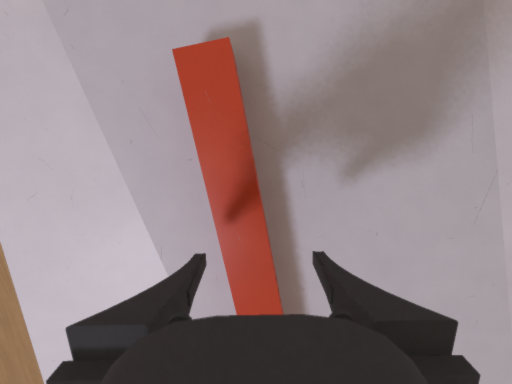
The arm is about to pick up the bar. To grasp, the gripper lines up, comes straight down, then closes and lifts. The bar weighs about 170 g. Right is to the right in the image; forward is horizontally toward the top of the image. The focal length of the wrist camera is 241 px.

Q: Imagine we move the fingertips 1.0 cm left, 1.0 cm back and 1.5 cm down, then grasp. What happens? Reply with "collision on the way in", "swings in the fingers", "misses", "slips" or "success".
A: misses
